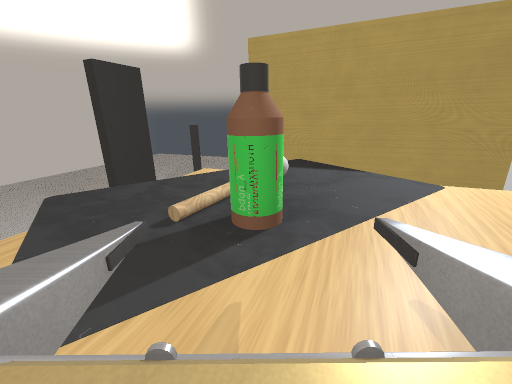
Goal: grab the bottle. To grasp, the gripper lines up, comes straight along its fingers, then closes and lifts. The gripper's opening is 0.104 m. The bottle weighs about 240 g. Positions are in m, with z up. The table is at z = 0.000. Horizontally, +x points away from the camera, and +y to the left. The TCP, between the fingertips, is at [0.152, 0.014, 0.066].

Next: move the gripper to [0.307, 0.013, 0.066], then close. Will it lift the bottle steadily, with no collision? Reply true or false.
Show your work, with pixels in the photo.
Open fingertips: [210, 162] and [308, 161]
Their height above the table: 0.066 m
Way in: clear.
The fingers overlap it by 0.027 m from their tips.
Width at the pads: 0.056 m
Once gripped, the pads press on it about 5° from head-on.
Weight: about 240 g
Center of mass: [255, 161]
The pads can hold that.
Answer: true

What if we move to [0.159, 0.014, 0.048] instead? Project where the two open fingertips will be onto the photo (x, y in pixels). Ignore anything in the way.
[158, 251] and [363, 248]
